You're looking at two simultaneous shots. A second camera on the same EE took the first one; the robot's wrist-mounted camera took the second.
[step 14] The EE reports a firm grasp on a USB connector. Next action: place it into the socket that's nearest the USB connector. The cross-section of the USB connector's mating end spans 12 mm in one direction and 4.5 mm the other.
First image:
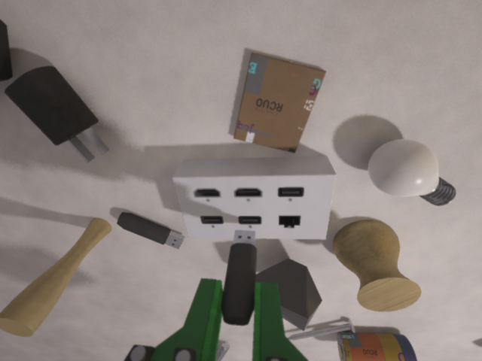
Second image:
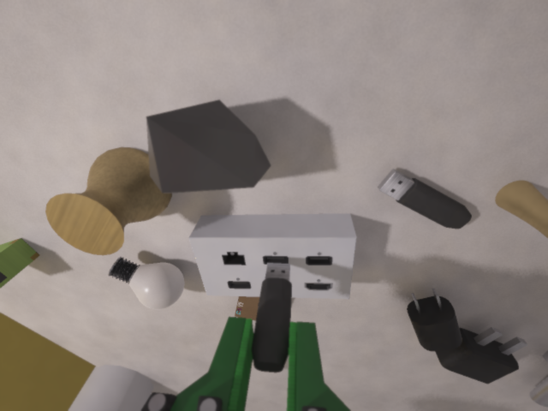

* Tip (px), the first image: (245, 232)
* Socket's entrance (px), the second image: (275, 260)
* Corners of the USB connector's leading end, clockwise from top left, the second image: (267, 262), (290, 263), (290, 269), (267, 268)
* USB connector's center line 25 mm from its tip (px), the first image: (241, 268)
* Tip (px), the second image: (278, 266)
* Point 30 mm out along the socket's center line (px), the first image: (246, 260)
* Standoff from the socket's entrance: 7.5 mm
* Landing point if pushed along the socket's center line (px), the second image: (279, 256)
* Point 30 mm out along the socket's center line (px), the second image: (270, 306)
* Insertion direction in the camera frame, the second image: [0.09, -0.54, 0.84]
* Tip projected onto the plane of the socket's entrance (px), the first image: (246, 224)
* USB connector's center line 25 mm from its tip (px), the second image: (274, 307)
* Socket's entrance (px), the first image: (250, 220)

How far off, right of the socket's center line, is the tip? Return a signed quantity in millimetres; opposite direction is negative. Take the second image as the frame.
+2.0

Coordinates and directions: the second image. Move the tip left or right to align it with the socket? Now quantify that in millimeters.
2.0 mm left

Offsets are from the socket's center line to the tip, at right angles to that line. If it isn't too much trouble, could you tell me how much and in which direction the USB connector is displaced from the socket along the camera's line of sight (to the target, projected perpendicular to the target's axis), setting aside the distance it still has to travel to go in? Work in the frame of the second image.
3.6 mm toward the camera

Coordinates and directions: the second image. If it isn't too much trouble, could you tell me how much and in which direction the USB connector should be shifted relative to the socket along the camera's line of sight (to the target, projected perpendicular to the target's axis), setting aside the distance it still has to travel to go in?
3.6 mm away from the camera

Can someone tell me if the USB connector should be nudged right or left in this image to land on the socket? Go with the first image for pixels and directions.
It should be nudged right.
